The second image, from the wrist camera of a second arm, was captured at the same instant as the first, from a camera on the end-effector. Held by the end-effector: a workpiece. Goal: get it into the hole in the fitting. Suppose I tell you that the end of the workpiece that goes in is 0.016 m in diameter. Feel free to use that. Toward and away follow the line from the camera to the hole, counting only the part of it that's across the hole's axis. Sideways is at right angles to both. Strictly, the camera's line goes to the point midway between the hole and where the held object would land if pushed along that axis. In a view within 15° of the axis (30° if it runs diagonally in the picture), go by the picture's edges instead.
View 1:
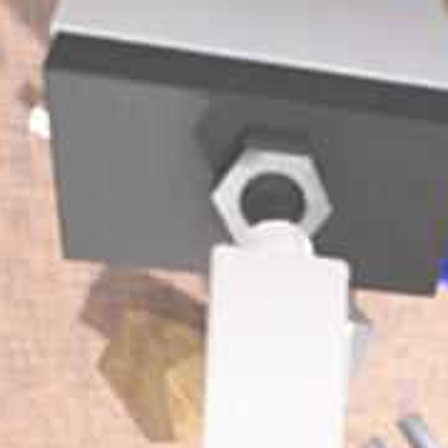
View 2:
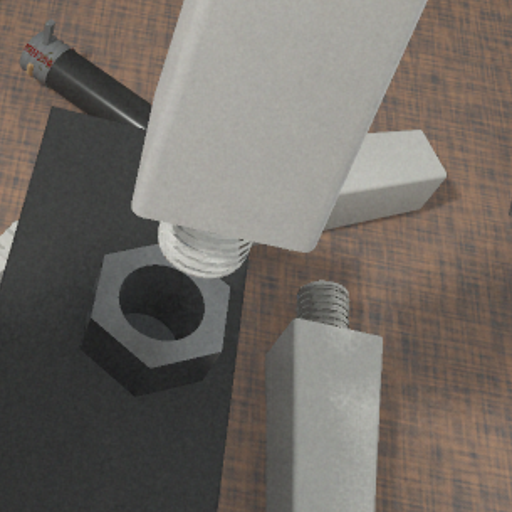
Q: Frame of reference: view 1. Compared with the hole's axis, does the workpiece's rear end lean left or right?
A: left

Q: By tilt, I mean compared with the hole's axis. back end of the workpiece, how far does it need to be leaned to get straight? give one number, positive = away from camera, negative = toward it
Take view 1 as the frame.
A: -3°

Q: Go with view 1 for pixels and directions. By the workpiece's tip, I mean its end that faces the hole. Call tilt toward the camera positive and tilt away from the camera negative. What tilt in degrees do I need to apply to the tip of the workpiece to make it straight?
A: -3°

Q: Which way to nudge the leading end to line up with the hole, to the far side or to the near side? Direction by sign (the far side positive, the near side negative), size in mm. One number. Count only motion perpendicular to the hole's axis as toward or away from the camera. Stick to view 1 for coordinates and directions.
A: 1.6

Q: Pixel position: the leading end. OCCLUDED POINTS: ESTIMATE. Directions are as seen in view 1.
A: [277, 249]

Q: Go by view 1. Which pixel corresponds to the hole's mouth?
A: [272, 203]

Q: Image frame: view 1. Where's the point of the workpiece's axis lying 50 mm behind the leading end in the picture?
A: [270, 411]

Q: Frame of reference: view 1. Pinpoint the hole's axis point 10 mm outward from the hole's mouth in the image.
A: [273, 226]

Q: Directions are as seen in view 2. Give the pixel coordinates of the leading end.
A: [201, 242]

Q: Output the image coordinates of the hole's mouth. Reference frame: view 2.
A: [161, 301]

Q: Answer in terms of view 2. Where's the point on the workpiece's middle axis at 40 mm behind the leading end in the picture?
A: [267, 67]

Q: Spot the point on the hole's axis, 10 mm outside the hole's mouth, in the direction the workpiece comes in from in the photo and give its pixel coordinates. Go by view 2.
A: [174, 275]

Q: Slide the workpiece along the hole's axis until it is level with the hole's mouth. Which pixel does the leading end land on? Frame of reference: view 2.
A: [170, 306]

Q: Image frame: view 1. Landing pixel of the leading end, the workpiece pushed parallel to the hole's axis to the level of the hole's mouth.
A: [275, 197]
